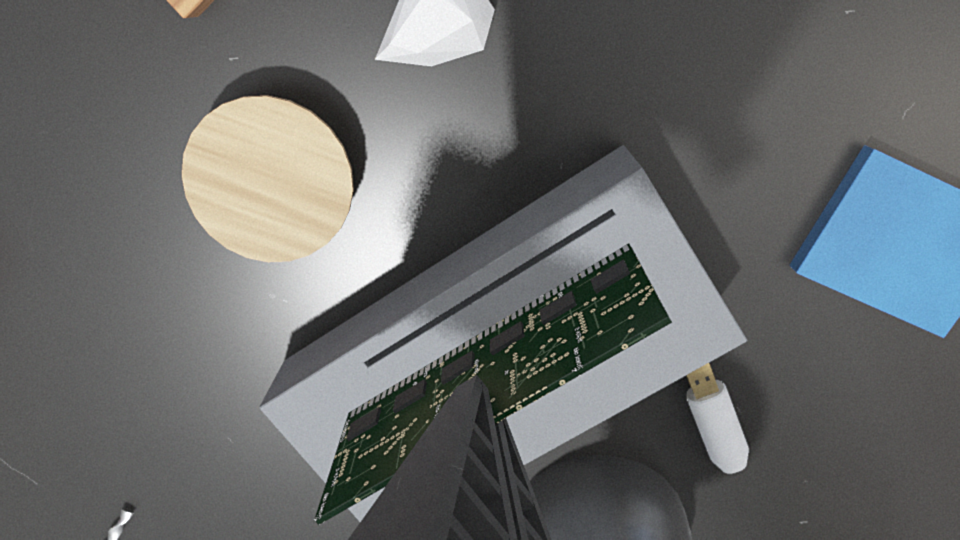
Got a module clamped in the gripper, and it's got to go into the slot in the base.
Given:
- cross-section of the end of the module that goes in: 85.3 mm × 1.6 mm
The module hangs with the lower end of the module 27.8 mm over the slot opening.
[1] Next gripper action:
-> It's lined up and straight, so push it straight in.
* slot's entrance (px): (484, 291)
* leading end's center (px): (484, 333)
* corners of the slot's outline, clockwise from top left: (368, 360), (607, 212), (610, 217), (372, 365)
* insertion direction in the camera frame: [0.01, -0.35, 0.94]
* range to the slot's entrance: 22.1 cm
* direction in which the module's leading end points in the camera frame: [0.01, -0.35, 0.93]
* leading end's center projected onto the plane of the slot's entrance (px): (484, 291)
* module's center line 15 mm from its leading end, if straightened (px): (483, 361)
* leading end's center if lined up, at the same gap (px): (484, 333)
